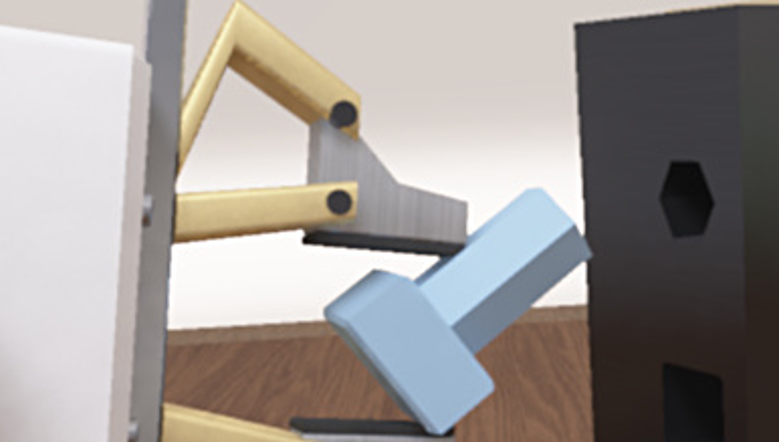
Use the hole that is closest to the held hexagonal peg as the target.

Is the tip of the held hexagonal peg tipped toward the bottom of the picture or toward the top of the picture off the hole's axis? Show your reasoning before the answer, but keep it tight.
Tip at (559,221)
30 mm back along its center line: (436,322)
If it were straight, that would be at (414,237)
The difference has a component of 88.5 px toward the bottom of the picture
At about 5.61 px/mm, that's 88.5 / 5.61 = 15.8 mm
Its back end leans asin(15.8 / 30) = 32° that way, so its tip points toward the top of the picture
Final answer: Up
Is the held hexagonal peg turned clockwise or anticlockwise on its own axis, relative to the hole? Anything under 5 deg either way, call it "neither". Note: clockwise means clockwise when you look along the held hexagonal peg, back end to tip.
Anticlockwise
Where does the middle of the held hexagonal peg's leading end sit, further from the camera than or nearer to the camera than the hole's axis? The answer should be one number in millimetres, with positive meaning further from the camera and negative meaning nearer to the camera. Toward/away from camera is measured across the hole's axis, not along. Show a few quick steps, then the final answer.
Tip at (559,221), hole at (686,200)
Gap along the axis ≈ 33.7 mm
Pushed straight in, it lands at (700,205)
Its miss has a component of 13.6 px nearer to the camera
Scale that way ≈ 3.01 px/mm
Offset = 13.6 / 3.01 = 4.5 mm
Final answer: -4.5
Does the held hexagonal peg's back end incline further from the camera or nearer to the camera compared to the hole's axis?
Further
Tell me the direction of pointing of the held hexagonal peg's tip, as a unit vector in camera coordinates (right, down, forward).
[0.73, -0.64, 0.24]
